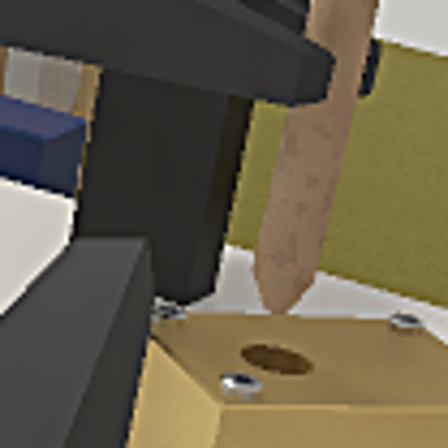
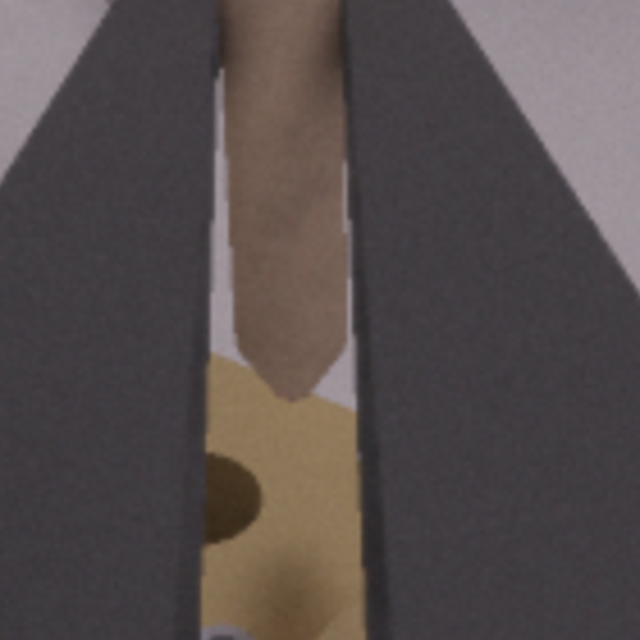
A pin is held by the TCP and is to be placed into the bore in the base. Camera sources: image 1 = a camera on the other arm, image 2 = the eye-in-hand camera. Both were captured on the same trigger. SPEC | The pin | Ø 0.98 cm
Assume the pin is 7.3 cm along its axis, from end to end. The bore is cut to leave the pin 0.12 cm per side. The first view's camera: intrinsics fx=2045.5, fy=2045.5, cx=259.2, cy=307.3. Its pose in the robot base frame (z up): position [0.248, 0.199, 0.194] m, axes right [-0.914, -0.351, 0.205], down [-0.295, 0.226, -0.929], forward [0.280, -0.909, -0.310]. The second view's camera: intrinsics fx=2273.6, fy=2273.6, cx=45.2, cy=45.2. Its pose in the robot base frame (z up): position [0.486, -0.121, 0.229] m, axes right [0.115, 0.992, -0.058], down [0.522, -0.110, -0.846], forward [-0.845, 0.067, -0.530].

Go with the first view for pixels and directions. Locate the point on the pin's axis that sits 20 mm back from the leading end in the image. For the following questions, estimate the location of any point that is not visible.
(303, 188)
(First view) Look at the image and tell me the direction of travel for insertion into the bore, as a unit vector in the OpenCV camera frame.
[-0.20, 0.93, 0.31]
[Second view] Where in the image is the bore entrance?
(195, 497)
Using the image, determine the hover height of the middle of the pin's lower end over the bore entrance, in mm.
11
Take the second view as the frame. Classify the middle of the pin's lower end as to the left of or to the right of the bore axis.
Right
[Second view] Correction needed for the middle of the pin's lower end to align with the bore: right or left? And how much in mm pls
9 mm left
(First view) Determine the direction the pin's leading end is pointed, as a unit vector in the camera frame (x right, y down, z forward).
[-0.21, 0.94, 0.28]
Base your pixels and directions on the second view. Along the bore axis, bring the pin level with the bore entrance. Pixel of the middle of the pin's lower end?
(292, 479)
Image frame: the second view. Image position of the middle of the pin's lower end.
(292, 388)
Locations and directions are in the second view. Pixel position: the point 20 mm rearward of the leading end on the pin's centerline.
(286, 207)
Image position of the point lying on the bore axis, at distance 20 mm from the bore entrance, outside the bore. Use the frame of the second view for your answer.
(189, 325)
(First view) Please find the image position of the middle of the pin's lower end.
(275, 311)
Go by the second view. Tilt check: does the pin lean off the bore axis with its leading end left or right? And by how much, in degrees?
1.5° right
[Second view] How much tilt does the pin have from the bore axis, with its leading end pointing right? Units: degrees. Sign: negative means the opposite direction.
1.5
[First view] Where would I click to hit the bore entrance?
(276, 359)
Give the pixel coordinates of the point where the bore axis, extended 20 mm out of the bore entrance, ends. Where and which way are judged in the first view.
(302, 243)
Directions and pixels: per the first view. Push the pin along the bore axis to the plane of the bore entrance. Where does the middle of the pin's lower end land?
(260, 375)
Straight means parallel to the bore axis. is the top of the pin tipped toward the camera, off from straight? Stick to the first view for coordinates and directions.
no
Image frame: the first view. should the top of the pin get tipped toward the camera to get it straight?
yes
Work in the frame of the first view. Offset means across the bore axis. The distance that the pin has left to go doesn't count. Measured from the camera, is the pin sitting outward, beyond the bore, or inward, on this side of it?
Inward
